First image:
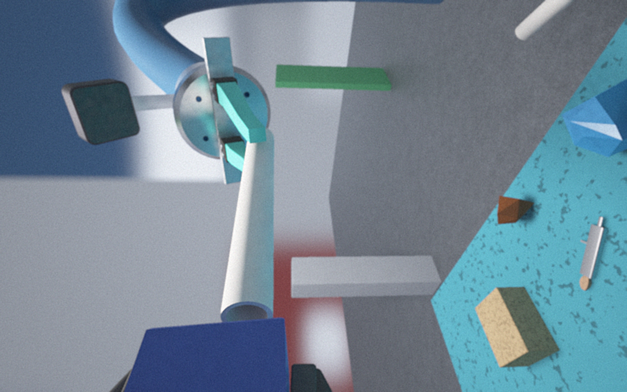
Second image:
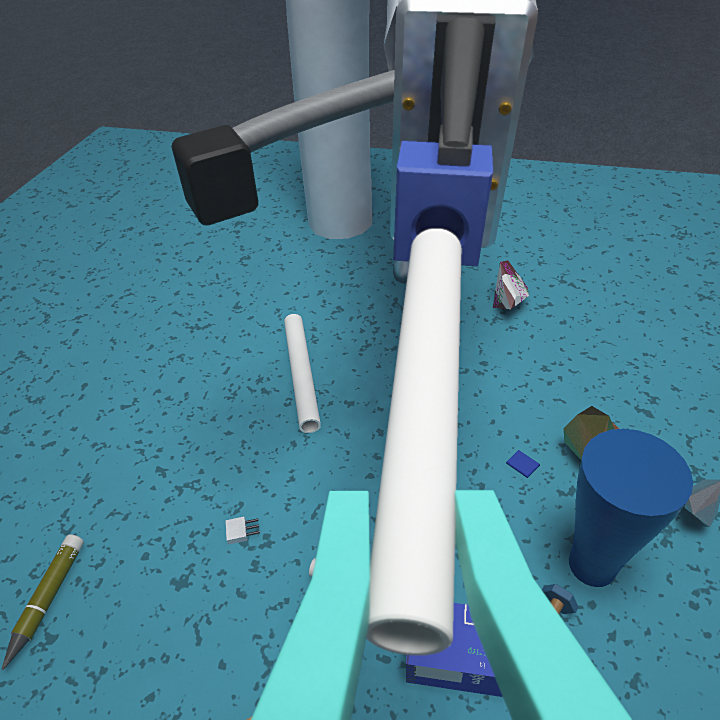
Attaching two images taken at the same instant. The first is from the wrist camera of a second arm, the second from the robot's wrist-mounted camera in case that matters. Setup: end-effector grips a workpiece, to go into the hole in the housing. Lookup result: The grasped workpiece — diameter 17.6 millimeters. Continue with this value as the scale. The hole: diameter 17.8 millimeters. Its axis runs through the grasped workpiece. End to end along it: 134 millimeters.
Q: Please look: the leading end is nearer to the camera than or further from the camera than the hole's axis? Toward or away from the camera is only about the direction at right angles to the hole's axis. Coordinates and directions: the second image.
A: Further
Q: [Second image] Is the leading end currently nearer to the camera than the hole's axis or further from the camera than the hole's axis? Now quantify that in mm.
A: Further, 1.7 mm
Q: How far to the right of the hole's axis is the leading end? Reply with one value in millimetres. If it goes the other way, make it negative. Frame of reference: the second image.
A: -0.8
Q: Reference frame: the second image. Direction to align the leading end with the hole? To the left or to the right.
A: Right
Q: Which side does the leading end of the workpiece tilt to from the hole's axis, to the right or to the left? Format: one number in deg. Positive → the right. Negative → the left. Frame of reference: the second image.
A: 0
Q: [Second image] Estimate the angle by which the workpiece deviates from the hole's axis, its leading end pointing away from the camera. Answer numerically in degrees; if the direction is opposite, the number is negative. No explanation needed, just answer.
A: 0
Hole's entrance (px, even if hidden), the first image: (239, 348)
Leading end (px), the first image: (247, 316)
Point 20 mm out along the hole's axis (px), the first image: (244, 294)
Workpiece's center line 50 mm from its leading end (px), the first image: (254, 219)
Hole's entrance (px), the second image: (439, 230)
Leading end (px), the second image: (436, 250)
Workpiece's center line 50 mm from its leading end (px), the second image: (428, 345)
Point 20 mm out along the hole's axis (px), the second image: (437, 262)
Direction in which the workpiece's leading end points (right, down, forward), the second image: [0.13, -0.68, 0.72]
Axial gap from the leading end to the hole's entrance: 10.4 mm
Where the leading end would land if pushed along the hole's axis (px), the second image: (437, 234)
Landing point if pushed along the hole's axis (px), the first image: (244, 347)
